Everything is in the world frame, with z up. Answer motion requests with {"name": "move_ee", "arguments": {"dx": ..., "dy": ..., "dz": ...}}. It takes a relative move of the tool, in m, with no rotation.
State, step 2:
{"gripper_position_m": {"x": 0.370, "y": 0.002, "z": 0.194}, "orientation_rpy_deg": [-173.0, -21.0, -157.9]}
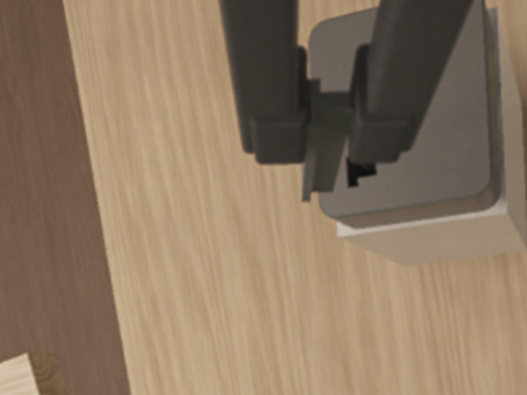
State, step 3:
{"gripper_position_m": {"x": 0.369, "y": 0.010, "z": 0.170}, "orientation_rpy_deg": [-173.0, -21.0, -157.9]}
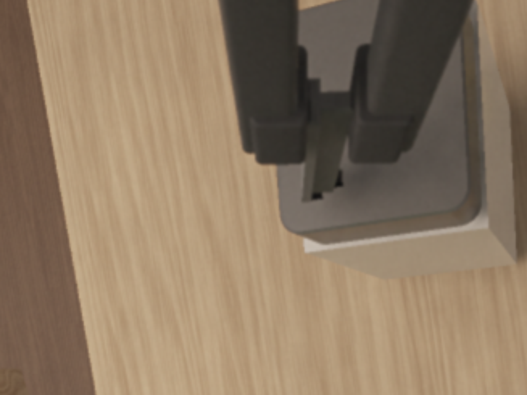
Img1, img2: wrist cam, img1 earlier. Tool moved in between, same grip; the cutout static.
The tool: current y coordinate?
0.010 m

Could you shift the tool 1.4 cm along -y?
{"name": "move_ee", "arguments": {"dx": 0.000, "dy": -0.014, "dz": 0.000}}
